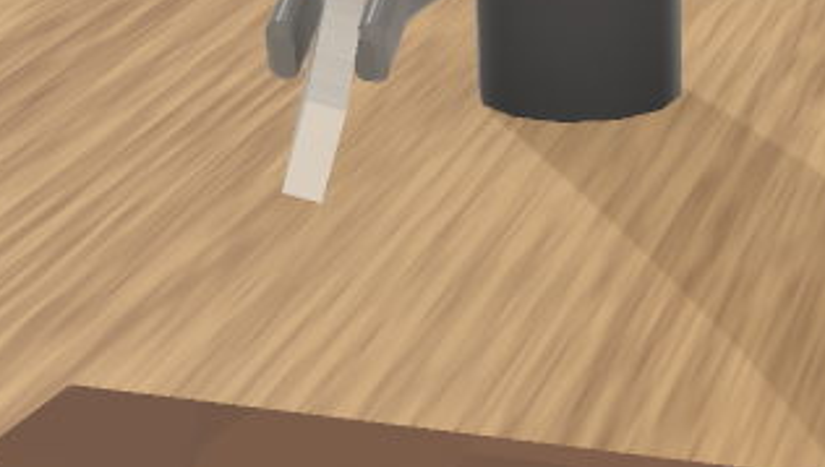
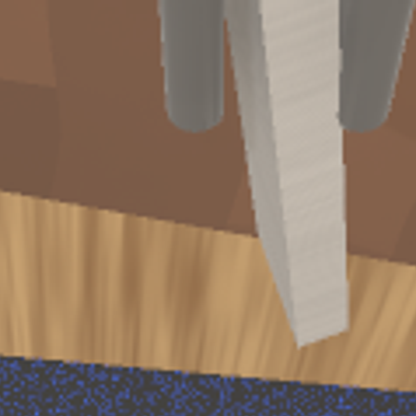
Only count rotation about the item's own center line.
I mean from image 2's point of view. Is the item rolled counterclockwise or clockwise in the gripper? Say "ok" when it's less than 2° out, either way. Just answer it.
counterclockwise
